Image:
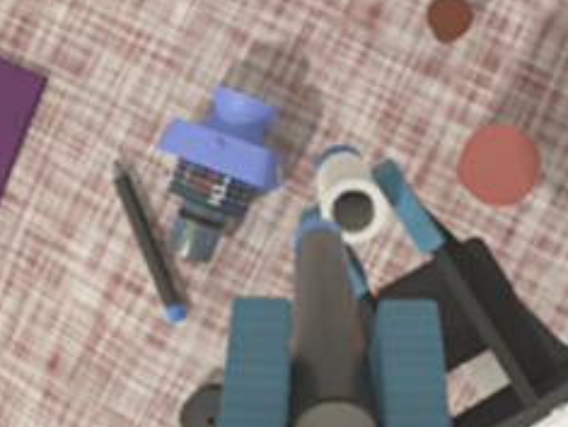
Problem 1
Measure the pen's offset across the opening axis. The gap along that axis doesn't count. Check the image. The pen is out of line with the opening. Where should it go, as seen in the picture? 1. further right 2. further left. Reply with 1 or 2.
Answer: 1

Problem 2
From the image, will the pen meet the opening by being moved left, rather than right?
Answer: No

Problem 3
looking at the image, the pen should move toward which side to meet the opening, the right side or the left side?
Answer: the right side
